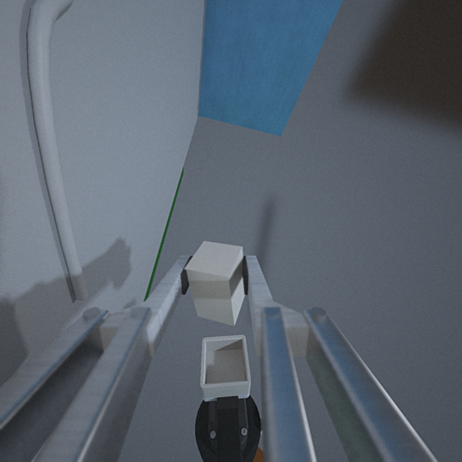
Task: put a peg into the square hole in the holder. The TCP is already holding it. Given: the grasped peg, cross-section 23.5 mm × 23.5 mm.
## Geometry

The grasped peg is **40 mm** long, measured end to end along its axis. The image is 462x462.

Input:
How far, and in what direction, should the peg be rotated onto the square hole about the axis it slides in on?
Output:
22 degrees counterclockwise
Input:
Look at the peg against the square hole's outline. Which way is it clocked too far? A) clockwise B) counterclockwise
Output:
A
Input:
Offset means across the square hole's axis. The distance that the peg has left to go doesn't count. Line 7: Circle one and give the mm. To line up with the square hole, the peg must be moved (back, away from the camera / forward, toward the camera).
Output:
Forward, toward the camera, 13.9 mm
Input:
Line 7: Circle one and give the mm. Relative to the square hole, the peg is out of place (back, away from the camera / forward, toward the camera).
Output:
Back, away from the camera, 13.9 mm
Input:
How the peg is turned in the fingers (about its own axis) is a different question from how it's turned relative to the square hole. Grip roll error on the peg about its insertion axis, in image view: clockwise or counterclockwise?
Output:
clockwise
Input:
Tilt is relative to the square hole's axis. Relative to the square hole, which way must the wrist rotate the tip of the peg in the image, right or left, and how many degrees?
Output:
Left, 4 degrees
